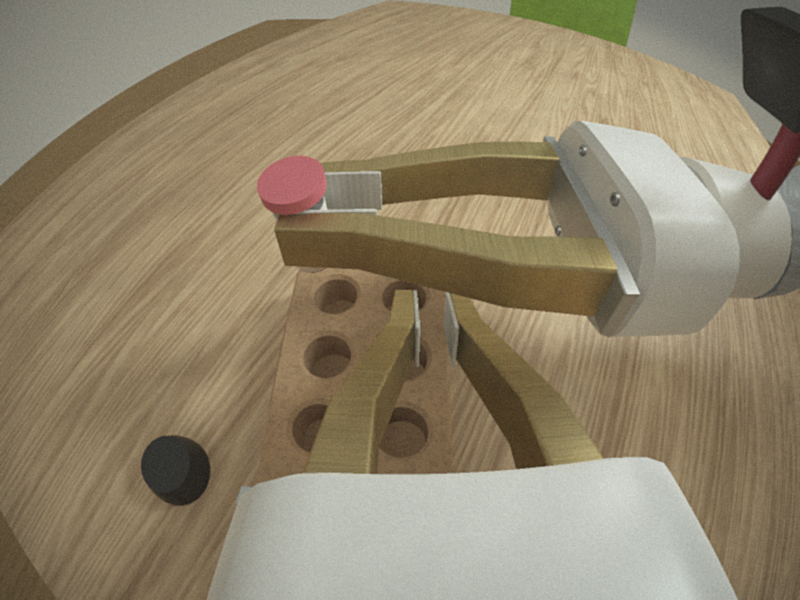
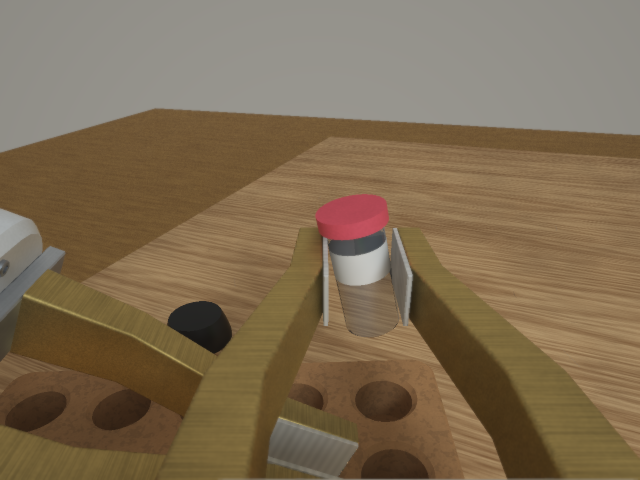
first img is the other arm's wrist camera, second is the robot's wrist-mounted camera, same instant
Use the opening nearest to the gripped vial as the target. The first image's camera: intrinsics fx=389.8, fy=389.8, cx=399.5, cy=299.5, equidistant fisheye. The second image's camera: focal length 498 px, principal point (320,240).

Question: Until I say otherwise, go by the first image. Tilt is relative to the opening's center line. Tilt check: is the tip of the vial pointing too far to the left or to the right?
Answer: right
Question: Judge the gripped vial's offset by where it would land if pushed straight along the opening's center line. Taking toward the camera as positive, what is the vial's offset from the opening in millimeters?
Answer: 2.2 mm
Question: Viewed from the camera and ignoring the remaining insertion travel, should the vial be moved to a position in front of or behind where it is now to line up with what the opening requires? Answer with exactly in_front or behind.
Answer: behind
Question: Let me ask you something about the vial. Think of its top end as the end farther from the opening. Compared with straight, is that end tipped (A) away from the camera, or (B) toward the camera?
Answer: B
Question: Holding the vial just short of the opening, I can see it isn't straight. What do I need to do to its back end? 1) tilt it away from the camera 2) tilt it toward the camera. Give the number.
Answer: 1
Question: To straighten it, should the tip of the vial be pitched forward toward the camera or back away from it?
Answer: The tip should be pitched forward toward the camera.
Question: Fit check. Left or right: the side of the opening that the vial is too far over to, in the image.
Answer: Left
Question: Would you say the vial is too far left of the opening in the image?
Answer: Yes
